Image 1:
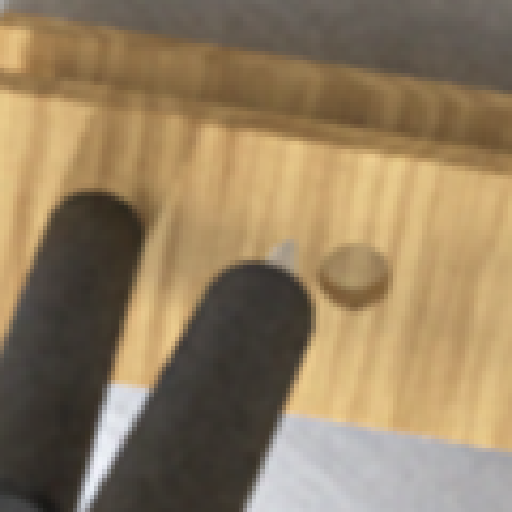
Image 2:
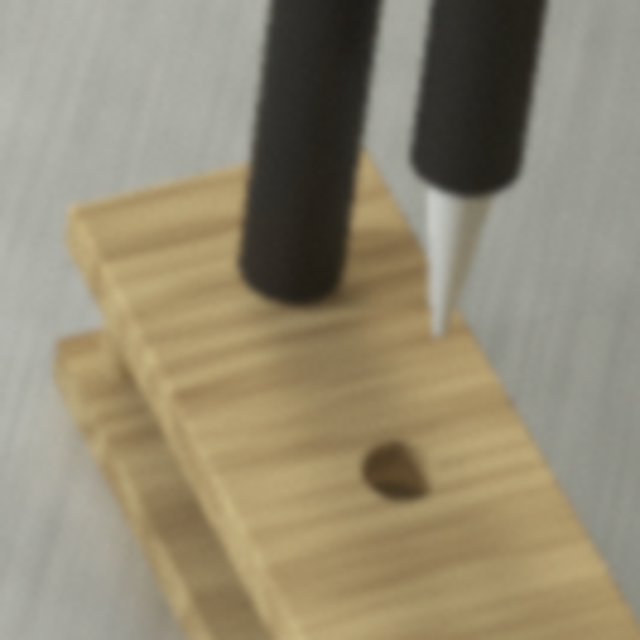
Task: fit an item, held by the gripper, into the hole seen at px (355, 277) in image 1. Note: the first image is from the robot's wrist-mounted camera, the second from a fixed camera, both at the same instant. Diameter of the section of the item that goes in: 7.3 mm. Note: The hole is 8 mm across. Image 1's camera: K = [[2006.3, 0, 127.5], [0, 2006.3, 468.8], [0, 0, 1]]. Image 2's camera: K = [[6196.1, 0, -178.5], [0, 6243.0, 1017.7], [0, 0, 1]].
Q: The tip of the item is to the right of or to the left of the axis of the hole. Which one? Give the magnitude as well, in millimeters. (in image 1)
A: left, 7.0 mm
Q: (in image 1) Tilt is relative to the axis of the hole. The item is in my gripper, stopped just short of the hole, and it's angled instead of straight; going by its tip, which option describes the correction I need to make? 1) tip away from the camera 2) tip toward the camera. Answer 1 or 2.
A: 2
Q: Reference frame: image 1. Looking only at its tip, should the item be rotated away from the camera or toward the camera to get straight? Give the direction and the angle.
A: Toward the camera, 4°
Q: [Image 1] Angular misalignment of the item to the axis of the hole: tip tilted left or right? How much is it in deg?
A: right, 7 deg
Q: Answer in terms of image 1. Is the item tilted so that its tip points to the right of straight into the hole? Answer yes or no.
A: yes
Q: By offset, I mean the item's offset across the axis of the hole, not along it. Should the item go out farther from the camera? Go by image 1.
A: Yes
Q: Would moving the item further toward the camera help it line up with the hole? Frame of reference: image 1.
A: No
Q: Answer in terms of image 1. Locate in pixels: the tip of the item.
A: (290, 245)
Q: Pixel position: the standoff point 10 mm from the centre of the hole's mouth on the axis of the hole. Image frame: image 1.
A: (354, 316)
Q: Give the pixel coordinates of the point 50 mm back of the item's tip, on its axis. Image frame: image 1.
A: (200, 439)
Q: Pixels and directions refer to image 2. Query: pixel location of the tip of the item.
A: (440, 332)
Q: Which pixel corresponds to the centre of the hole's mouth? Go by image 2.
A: (400, 471)
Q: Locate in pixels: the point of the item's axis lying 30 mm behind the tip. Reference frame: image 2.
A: (476, 87)
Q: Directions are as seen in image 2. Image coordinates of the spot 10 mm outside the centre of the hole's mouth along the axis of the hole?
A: (411, 403)
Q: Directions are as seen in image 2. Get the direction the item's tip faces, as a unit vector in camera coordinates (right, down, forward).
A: [-0.05, 0.70, 0.71]
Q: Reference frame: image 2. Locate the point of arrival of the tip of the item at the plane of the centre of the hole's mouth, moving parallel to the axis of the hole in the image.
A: (429, 400)
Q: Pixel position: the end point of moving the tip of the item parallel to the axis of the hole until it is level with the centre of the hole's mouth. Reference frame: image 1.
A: (293, 209)
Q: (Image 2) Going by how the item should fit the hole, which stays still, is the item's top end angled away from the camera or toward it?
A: The top end is angled 8 degrees away from the camera.
